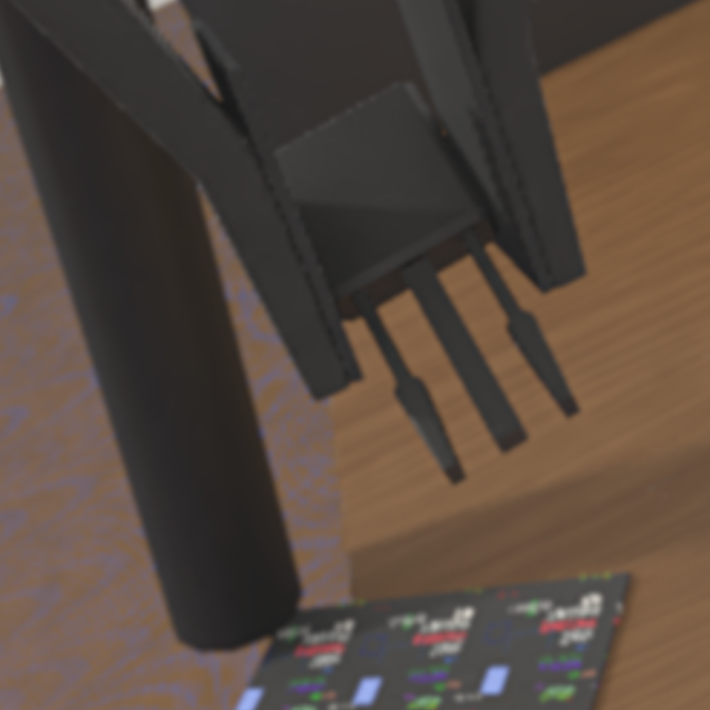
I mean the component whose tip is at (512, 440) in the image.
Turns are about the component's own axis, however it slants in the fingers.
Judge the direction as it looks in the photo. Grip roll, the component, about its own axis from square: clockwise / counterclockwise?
Counterclockwise
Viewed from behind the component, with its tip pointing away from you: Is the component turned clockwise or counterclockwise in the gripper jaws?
Clockwise
